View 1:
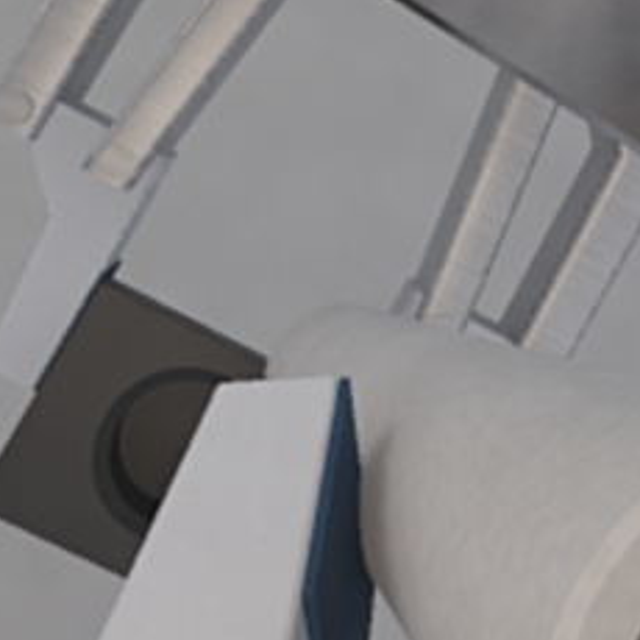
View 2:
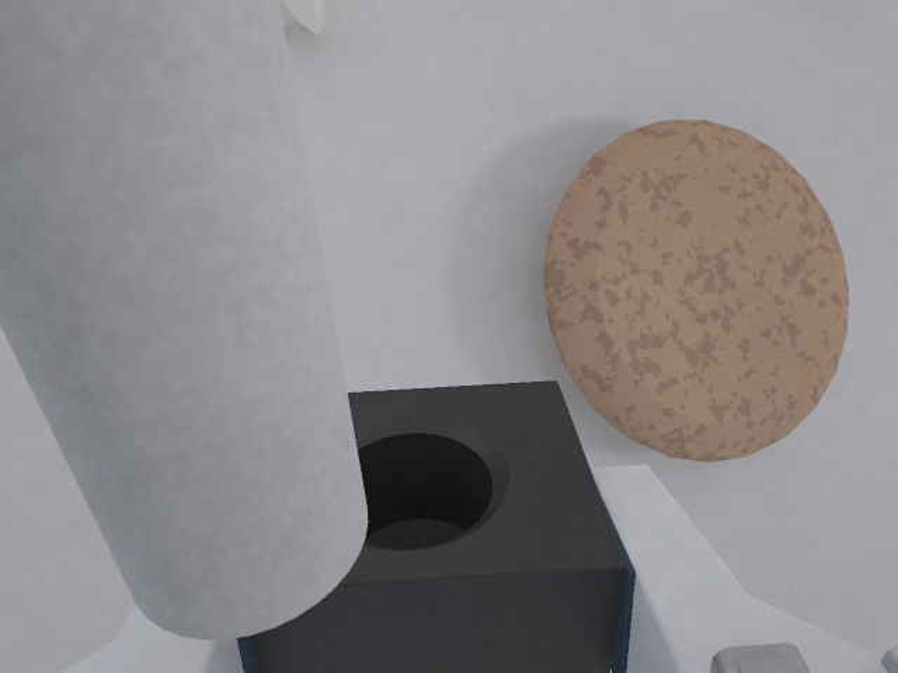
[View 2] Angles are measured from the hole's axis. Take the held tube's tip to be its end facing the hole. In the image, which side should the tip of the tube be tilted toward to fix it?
Left
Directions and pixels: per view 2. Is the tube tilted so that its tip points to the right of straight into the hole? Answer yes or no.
yes
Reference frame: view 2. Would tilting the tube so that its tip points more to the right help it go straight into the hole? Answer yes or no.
no
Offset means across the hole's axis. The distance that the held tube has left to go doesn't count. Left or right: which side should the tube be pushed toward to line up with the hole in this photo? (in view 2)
right
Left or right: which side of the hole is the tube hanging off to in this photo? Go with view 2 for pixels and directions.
left
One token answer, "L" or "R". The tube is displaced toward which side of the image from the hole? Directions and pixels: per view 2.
L
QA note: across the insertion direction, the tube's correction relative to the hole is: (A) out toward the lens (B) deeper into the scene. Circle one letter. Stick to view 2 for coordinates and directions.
B
